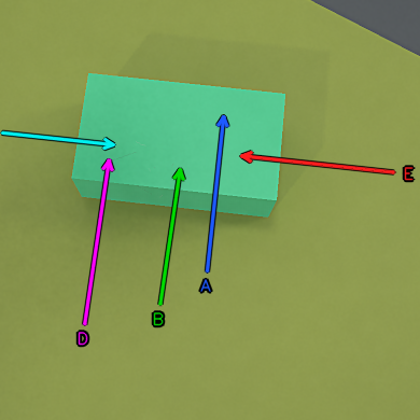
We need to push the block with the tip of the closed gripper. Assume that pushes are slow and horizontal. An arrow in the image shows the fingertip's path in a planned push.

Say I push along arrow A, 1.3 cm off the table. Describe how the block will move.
It slides, and turns counterclockwise by about 40° (seen from above).
